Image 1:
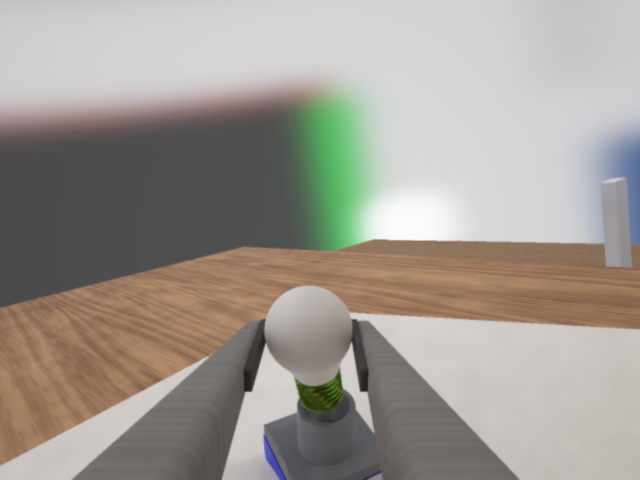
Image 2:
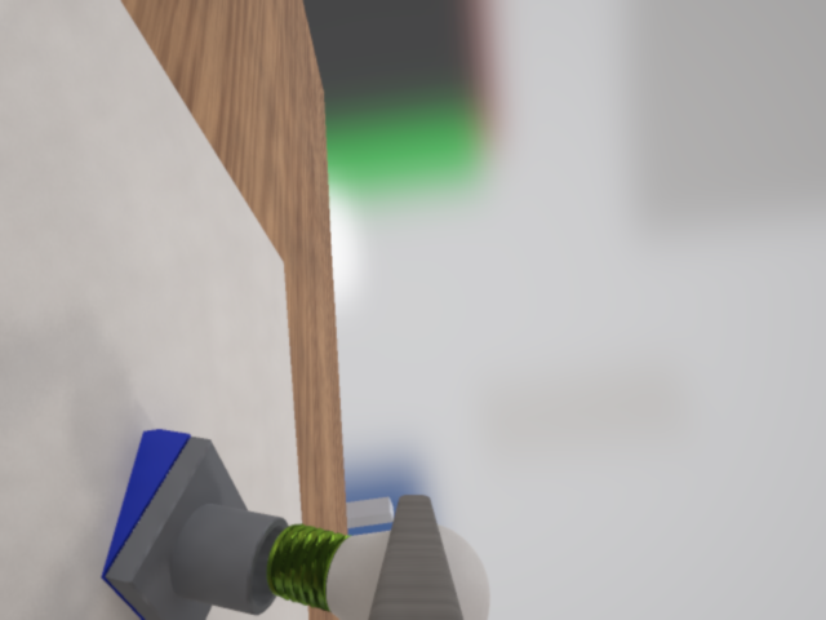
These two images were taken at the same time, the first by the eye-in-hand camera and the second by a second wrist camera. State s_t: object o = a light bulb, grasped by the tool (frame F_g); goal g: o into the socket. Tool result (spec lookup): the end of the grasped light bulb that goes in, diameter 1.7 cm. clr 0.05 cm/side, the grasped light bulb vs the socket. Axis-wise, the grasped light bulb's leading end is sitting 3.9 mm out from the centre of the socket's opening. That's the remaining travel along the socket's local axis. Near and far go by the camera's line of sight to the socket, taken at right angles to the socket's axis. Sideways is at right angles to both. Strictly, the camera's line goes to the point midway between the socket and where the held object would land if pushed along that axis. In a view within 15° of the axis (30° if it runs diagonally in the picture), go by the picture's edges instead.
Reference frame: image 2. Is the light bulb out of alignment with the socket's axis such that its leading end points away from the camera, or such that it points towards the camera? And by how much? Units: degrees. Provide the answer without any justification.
Away, 13 deg
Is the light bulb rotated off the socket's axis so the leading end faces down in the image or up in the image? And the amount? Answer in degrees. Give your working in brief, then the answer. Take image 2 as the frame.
Leading end at [288, 559]
30 mm back along its center line: [399, 588]
If it were straight, that would be at [409, 584]
The difference has a component of 5.8 px down in the image
At about 4.97 px/mm, that's 5.8 / 4.97 = 1.2 mm
Its tail end leans asin(1.2 / 30) = 2° that way, so its leading end points up in the image
So: Up, 2 deg
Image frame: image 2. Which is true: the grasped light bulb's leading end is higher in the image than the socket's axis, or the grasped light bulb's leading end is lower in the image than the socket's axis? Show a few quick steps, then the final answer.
Leading end at [288, 559], socket at [271, 565]
Gap along the axis ≈ 3.9 mm
Pushed straight in, it lands at [272, 556]
Its miss has a component of 9.3 px up in the image
Scale that way ≈ 4.6 px/mm
Offset = 9.3 / 4.6 = 2.0 mm
So: Higher
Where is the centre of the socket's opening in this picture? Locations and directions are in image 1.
[326, 404]
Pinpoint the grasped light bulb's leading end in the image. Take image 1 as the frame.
[321, 394]
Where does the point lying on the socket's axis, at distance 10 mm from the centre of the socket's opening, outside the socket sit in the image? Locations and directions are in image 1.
[326, 383]
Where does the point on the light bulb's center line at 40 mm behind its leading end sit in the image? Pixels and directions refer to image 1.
[306, 320]
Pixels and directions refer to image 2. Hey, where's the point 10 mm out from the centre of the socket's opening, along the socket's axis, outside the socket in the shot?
[309, 573]
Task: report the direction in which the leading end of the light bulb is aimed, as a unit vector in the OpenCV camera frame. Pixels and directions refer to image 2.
[-0.89, -0.02, 0.46]
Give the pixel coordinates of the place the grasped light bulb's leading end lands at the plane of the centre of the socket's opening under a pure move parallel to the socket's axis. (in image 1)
[321, 402]
